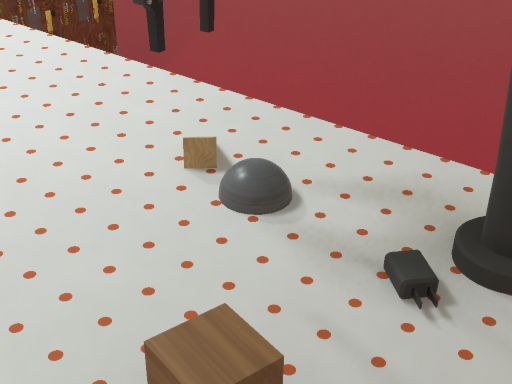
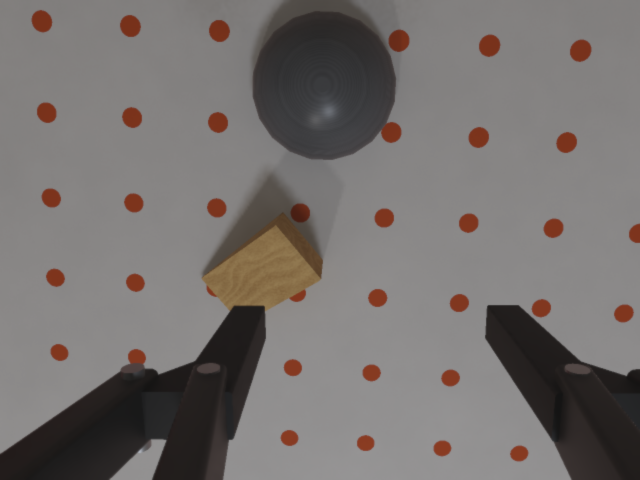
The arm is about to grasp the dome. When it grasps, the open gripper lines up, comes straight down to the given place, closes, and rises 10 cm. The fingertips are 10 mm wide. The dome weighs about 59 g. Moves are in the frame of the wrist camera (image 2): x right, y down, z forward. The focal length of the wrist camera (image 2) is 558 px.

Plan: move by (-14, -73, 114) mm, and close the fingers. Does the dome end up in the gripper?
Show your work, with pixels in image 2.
Open fingertips: (259, 136) and (385, 135)
Their height above the table: 19 mm
Way in: clear.
The fingers overlap it by 12 mm from their tips.
They meet a corner or a slope.
That's too steep for friction to hold.
Answer: No.
